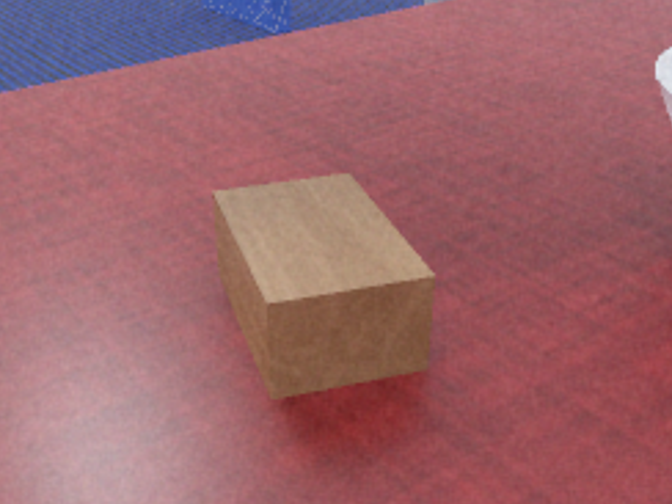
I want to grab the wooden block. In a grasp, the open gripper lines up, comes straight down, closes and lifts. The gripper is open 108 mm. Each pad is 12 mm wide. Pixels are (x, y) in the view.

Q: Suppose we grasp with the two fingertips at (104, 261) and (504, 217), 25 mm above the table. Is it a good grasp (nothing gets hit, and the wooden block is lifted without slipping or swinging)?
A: Yes.
